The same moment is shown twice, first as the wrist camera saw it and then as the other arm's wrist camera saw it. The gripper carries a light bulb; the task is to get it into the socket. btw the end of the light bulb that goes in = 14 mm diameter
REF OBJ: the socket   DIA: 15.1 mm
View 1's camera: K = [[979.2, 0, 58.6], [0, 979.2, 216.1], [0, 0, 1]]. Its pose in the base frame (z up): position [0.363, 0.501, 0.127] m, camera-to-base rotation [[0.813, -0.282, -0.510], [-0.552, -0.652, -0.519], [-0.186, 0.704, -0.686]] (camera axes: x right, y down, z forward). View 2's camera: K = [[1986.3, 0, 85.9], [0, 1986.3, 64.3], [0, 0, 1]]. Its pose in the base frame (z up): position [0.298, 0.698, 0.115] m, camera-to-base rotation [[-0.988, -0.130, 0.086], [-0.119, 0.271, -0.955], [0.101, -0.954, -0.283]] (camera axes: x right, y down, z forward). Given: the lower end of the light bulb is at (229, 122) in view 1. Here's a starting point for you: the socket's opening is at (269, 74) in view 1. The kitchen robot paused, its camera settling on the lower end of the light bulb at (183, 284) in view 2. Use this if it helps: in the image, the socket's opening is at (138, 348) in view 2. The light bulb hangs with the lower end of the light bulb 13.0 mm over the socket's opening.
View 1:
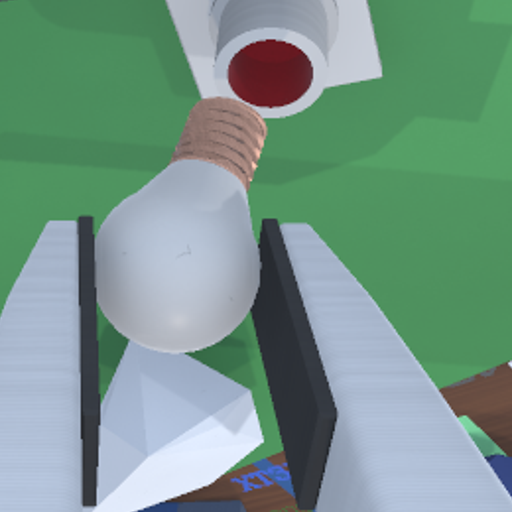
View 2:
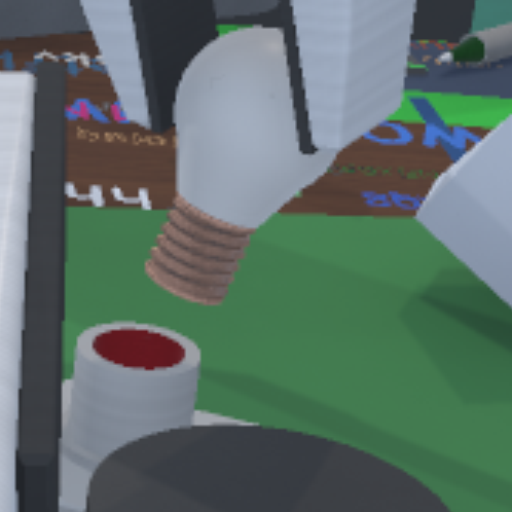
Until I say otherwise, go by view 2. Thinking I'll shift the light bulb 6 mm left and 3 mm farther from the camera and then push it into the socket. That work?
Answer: No. Swing the light bulb's back end 16° left and 4° closer to the camera, pivoting on its leading end. Then make that move, and slide it straight in.

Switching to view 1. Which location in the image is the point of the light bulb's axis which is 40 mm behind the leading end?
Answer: (154, 321)

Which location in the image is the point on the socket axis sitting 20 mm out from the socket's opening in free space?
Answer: (265, 148)

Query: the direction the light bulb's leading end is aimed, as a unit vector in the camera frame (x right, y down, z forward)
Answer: [0.37, -0.80, 0.47]

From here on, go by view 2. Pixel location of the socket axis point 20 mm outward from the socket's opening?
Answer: (152, 232)

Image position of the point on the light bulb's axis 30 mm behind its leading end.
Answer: (260, 114)

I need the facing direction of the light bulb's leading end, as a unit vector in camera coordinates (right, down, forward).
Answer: [-0.38, 0.90, 0.22]

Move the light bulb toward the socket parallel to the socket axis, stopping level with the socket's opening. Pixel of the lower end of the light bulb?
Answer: (173, 360)

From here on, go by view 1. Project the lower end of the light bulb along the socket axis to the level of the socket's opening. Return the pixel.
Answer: (233, 76)
